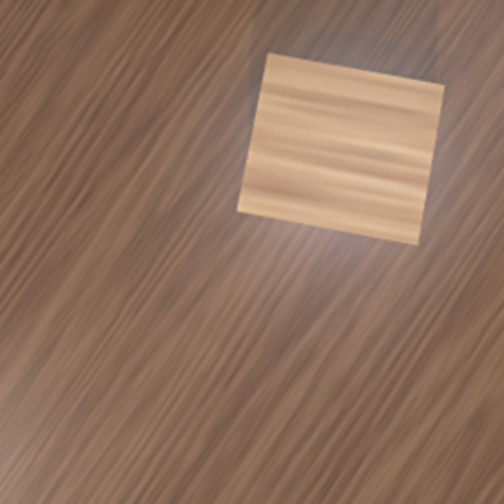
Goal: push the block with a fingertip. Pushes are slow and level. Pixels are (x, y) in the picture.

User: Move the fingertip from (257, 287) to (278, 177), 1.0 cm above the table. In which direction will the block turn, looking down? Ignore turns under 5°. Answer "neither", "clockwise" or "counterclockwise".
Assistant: clockwise
